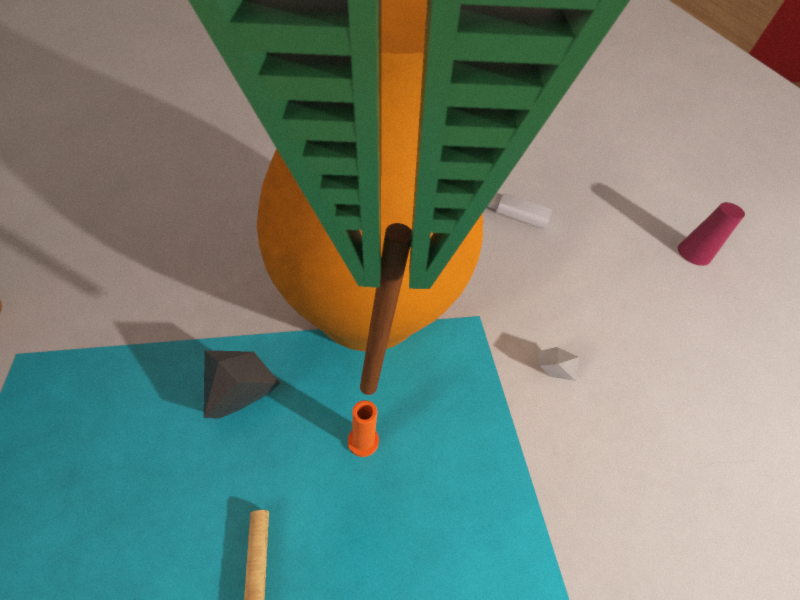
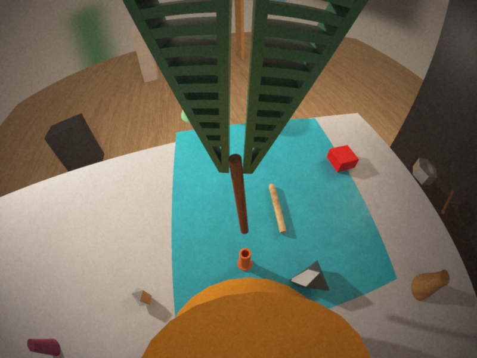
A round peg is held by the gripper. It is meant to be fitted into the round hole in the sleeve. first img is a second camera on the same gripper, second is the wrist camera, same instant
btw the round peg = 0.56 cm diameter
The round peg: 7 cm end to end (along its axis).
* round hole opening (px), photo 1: (364, 411)
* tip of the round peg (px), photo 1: (368, 387)
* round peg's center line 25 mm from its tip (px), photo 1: (376, 347)
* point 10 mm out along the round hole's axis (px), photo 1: (365, 400)
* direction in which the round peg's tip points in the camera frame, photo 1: [-0.14, 0.59, 0.79]
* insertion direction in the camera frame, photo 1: [-0.08, 0.60, 0.79]
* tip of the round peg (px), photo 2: (244, 230)
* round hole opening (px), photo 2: (245, 253)
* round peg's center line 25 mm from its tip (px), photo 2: (242, 212)
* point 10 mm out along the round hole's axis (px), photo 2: (245, 249)
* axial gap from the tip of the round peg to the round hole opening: 33 mm
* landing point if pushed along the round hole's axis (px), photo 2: (244, 246)
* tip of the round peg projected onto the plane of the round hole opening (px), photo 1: (366, 426)
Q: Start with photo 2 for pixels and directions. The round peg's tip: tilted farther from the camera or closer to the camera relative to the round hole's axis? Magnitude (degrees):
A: 0°
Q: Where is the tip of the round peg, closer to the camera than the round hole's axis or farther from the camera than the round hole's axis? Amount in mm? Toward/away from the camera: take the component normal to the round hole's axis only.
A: 6 mm farther
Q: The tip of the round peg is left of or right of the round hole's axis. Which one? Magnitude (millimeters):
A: 1 mm left
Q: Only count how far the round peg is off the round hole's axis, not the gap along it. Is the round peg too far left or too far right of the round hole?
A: left
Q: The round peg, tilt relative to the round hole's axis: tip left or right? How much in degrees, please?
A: 3° right
